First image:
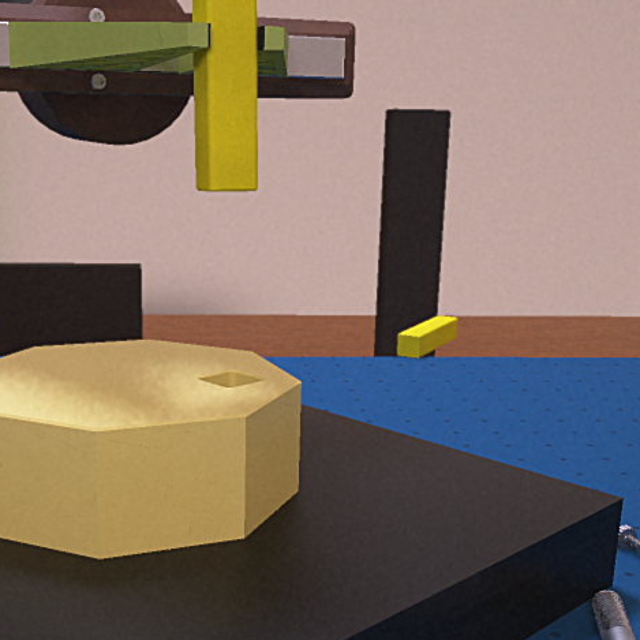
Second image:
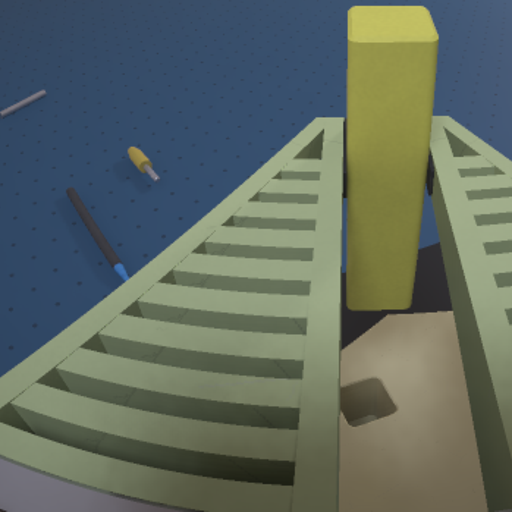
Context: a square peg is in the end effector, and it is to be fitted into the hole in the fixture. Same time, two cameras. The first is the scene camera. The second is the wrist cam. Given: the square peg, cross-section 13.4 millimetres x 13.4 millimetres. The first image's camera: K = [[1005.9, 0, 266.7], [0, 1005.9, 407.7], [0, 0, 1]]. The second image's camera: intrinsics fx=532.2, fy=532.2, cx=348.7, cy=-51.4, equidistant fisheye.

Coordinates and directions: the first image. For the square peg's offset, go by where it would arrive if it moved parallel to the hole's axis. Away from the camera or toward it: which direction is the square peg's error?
Toward the camera.

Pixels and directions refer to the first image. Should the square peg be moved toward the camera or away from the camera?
away from the camera

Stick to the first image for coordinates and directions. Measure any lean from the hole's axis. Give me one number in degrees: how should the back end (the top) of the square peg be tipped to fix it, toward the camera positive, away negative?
+2.4°

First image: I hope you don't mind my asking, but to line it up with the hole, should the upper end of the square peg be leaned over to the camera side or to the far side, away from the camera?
Camera side

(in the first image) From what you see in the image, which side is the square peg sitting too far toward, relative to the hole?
The left
